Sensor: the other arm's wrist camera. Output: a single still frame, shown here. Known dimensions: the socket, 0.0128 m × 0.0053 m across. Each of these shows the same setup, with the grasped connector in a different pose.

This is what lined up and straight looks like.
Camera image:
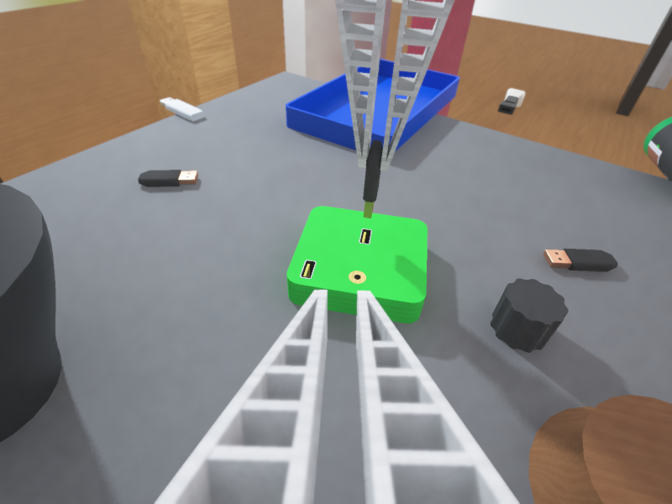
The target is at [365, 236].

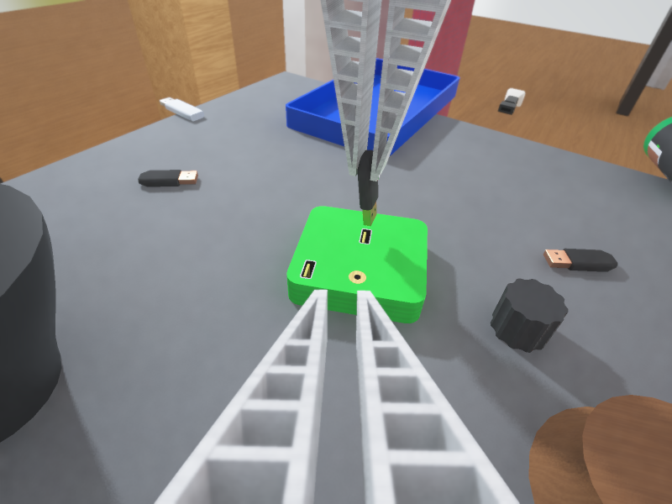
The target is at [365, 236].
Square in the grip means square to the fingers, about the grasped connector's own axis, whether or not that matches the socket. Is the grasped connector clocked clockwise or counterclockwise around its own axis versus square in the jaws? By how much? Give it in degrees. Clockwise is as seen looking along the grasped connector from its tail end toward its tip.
0 deg
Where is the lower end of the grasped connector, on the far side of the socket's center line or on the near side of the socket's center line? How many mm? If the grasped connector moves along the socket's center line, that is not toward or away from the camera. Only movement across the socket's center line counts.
Near side, 0.1 mm
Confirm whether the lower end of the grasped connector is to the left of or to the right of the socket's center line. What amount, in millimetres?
Right, 1.5 mm
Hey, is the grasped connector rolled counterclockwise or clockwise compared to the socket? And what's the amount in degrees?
Clockwise, 11 deg
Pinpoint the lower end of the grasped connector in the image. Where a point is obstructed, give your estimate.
[370, 219]
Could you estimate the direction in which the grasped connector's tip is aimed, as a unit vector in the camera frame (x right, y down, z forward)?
[0.10, 0.74, 0.66]

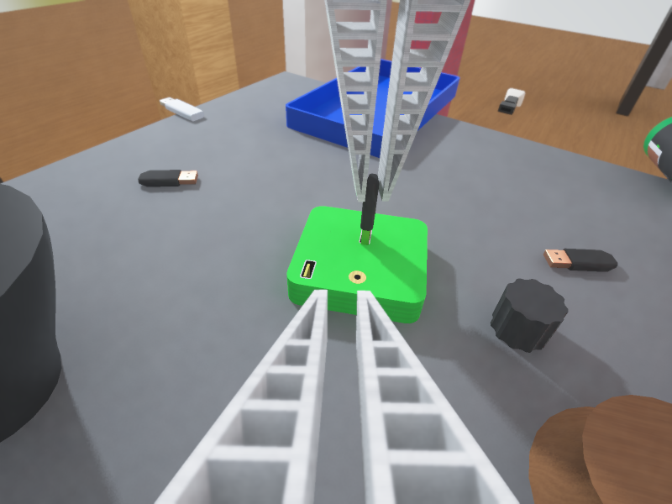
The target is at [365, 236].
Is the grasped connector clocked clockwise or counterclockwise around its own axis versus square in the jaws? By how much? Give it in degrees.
Clockwise, 15 deg
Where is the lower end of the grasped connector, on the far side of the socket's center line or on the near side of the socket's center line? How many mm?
Near side, 2.2 mm
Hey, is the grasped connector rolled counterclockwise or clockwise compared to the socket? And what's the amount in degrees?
Counterclockwise, 1 deg
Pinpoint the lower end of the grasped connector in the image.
[365, 238]
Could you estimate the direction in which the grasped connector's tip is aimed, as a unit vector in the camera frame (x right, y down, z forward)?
[-0.04, 0.73, 0.68]

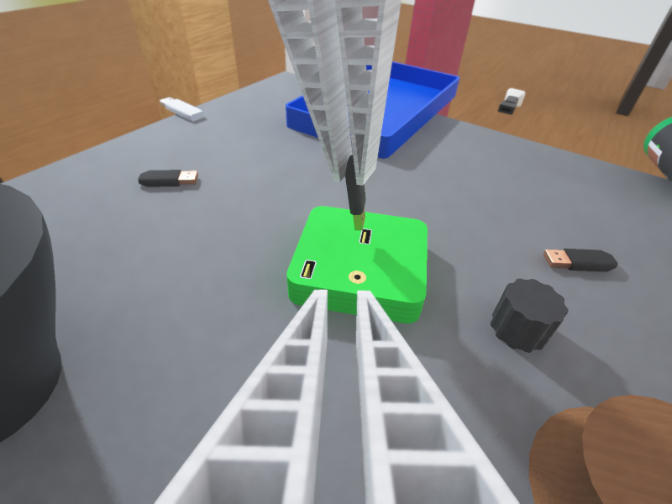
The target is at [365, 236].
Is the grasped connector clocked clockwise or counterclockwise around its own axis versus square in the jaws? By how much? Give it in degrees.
Counterclockwise, 16 deg
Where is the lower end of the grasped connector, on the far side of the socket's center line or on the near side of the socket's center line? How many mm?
Near side, 3.2 mm
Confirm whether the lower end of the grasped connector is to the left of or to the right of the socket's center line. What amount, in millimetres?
Left, 4.0 mm
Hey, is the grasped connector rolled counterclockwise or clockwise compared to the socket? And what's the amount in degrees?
Clockwise, 1 deg
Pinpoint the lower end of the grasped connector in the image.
[360, 224]
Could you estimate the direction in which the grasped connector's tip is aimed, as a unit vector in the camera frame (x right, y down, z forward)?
[0.13, 0.74, 0.66]

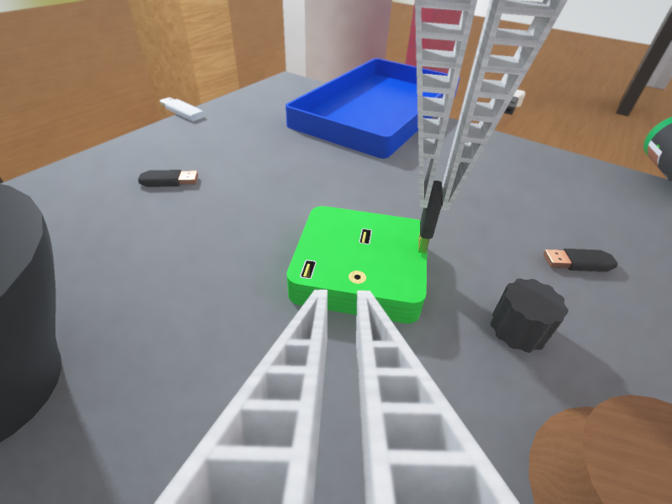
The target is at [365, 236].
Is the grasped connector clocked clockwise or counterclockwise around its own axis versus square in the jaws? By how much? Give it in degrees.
0 deg
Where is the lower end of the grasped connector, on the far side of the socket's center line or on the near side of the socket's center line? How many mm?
Near side, 1.9 mm
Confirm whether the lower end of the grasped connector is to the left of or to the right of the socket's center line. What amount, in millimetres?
Right, 33.4 mm
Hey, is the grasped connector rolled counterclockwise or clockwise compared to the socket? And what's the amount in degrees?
Counterclockwise, 1 deg
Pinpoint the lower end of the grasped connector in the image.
[422, 246]
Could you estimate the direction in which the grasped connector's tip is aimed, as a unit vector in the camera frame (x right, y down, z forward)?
[-0.04, 0.73, 0.68]

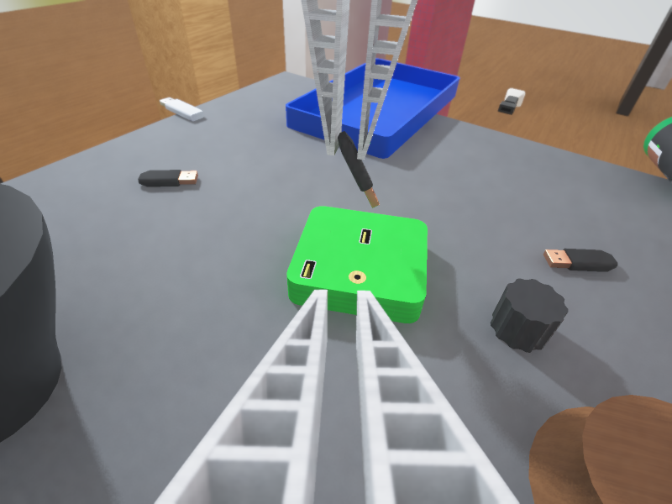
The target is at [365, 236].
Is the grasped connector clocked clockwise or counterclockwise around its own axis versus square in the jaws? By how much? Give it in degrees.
Counterclockwise, 19 deg
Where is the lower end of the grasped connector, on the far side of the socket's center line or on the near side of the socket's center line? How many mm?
Near side, 1.2 mm
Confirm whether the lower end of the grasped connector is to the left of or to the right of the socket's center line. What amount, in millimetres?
Right, 2.4 mm
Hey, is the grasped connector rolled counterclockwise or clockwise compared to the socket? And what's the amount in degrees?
Counterclockwise, 18 deg
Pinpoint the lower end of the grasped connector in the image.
[374, 201]
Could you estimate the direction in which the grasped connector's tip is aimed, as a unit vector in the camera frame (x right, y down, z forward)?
[0.44, 0.71, 0.55]

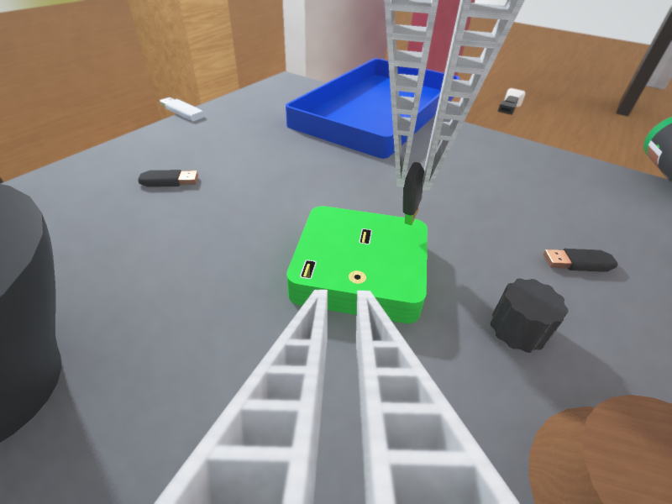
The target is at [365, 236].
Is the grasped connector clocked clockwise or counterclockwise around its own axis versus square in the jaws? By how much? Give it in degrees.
Clockwise, 15 deg
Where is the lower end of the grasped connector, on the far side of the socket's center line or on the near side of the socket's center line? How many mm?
Far side, 12.2 mm
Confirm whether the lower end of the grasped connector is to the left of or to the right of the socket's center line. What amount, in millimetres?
Right, 24.9 mm
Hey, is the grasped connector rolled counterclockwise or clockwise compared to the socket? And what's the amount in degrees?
Clockwise, 16 deg
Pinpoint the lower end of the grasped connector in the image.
[411, 217]
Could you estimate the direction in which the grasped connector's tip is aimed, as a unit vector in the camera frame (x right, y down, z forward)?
[0.14, 0.50, 0.85]

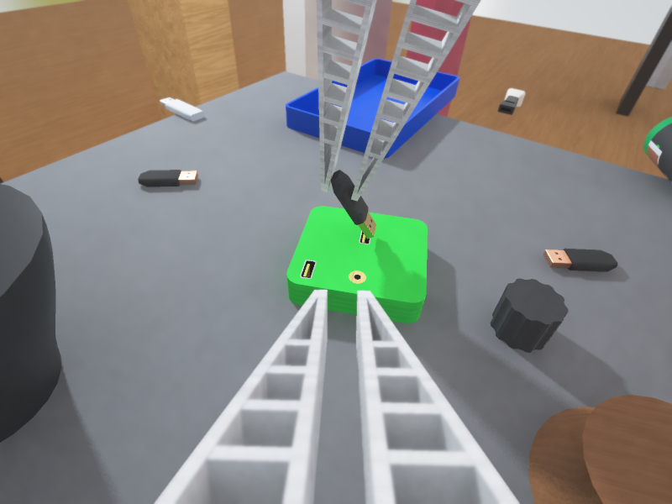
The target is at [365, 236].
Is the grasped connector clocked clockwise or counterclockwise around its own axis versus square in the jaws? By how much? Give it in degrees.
0 deg
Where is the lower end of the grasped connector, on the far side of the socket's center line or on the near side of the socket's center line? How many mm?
Near side, 1.9 mm
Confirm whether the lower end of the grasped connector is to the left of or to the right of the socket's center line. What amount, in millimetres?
Right, 3.4 mm
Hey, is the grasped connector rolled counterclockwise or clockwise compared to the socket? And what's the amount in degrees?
Clockwise, 1 deg
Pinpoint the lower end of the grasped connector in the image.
[372, 231]
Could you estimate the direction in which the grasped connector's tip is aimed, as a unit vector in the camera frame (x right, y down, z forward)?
[0.52, 0.70, 0.49]
